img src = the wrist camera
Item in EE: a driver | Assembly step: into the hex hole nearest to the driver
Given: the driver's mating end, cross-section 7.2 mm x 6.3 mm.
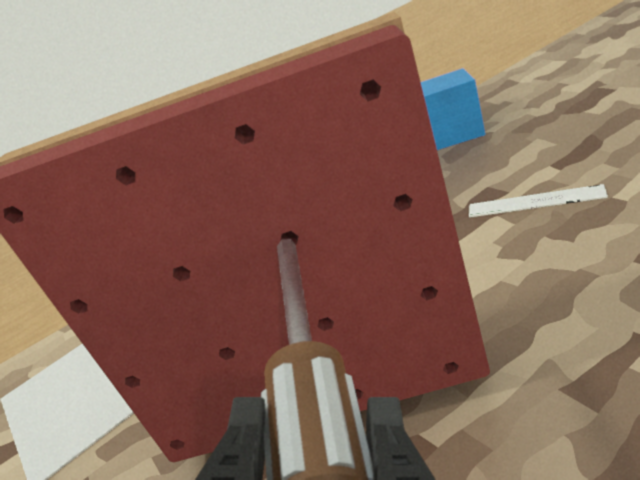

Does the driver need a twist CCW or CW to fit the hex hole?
It needs a 19° twist CCW.
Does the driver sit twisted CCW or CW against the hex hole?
It sits twisted 19° CW.
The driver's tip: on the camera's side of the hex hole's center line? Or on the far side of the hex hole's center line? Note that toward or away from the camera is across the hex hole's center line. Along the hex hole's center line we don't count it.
far side
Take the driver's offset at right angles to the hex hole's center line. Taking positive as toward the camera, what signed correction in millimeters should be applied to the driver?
+1.4 mm
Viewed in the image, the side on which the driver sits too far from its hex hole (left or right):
Left
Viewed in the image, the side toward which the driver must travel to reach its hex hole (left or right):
Right
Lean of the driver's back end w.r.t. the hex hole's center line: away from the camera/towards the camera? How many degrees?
away, 5°
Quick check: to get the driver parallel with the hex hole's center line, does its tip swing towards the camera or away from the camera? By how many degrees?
away, 5°
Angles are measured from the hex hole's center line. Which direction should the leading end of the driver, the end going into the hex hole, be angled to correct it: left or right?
right
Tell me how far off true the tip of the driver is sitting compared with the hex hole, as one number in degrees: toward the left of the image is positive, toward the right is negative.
5°
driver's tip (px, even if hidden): (286, 245)
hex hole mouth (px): (289, 239)
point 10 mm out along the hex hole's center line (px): (289, 252)
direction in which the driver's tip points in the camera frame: [-0.14, -0.58, 0.80]
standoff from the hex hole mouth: 0.23 cm
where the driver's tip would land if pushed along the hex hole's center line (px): (286, 242)
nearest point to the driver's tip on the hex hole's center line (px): (289, 242)
